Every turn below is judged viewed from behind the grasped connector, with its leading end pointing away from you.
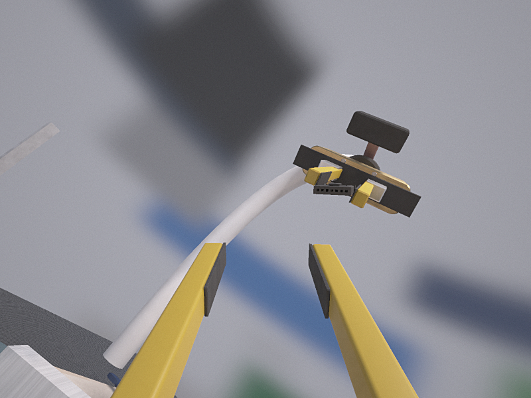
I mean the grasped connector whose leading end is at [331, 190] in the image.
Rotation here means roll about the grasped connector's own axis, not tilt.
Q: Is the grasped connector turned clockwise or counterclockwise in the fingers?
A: clockwise
